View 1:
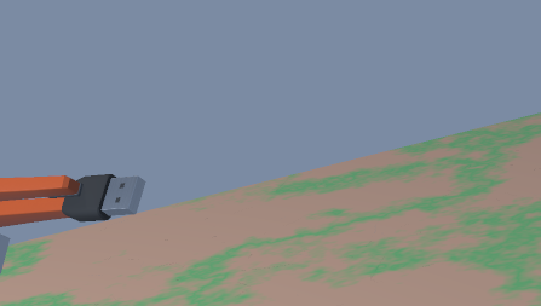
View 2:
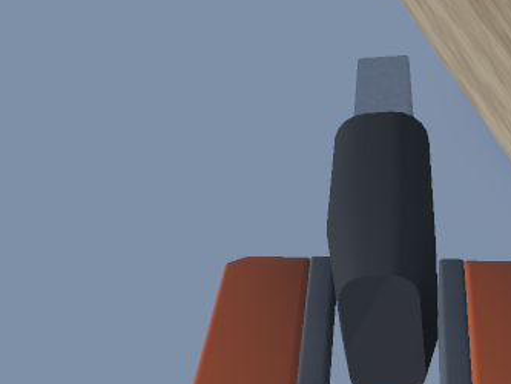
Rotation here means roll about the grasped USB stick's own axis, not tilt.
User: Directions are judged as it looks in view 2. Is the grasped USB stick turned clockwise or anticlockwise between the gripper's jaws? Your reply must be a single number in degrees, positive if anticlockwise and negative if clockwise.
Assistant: 6

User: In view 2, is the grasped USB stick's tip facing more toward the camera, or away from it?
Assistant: Away

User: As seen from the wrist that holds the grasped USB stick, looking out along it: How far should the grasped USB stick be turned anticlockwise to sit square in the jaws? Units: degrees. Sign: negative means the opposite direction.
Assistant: -6
